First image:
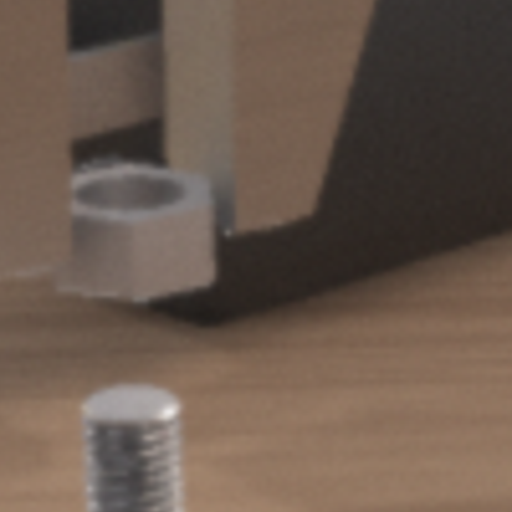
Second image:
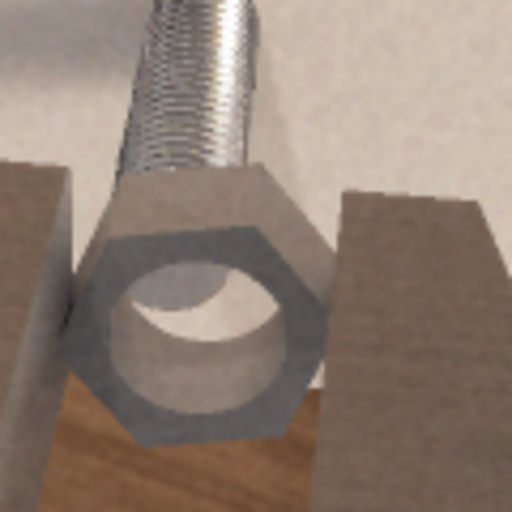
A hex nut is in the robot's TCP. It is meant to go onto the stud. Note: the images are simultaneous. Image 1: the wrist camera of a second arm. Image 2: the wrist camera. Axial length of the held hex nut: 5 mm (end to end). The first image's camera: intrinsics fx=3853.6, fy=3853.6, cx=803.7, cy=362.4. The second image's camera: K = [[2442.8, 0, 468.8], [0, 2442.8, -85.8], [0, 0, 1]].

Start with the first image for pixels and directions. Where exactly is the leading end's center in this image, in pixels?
[133, 271]
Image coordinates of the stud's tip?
[130, 402]
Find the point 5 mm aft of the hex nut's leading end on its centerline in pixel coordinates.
[130, 194]
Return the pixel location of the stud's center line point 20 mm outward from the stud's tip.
[118, 87]
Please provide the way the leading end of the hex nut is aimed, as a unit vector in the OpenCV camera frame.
[-0.03, 0.93, 0.36]
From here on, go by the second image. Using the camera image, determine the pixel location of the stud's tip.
[168, 256]
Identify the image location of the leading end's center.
[206, 268]
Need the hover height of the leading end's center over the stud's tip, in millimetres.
7 mm
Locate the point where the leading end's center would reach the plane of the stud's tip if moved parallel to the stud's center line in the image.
[217, 183]
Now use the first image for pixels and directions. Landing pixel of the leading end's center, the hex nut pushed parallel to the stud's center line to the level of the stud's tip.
[137, 377]
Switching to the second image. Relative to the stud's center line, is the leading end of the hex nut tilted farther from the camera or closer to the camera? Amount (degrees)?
0°
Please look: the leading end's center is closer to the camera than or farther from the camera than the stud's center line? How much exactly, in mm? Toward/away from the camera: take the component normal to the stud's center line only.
Closer, 4 mm
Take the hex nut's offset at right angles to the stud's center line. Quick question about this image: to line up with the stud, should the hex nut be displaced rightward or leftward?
It should be displaced leftward.
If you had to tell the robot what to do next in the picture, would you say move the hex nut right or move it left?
I'd say move it left.
